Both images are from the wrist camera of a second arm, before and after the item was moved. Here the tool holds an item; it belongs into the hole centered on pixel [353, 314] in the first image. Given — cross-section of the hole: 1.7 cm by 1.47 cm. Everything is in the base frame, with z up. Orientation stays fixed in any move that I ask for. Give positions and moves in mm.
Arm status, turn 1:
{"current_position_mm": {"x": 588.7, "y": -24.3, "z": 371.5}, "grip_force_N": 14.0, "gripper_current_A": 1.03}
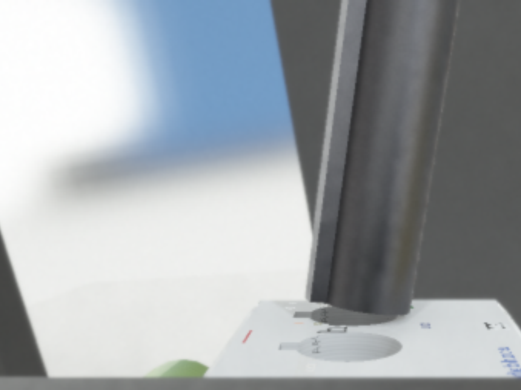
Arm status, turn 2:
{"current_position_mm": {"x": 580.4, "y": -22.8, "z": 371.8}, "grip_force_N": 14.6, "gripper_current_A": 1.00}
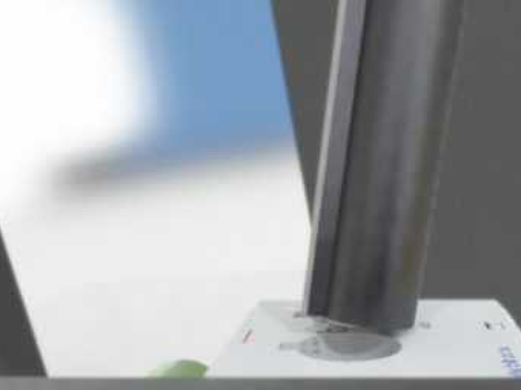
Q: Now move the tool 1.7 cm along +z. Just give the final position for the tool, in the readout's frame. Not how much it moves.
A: {"x": 580.4, "y": -22.8, "z": 388.8}
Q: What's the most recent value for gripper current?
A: 1.00 A
